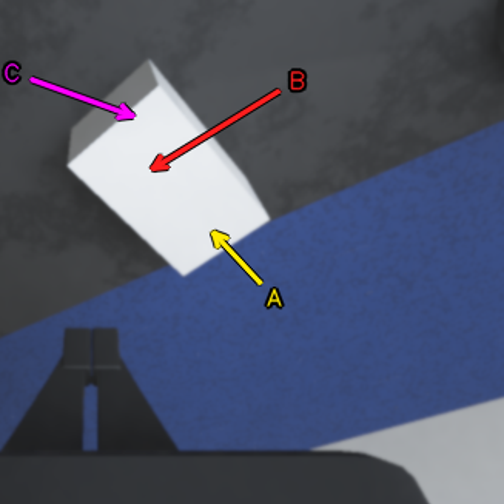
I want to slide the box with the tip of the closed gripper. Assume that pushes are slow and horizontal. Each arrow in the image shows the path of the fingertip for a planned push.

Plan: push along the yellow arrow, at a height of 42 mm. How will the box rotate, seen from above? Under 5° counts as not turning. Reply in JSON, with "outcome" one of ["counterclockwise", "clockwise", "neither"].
{"outcome": "neither"}
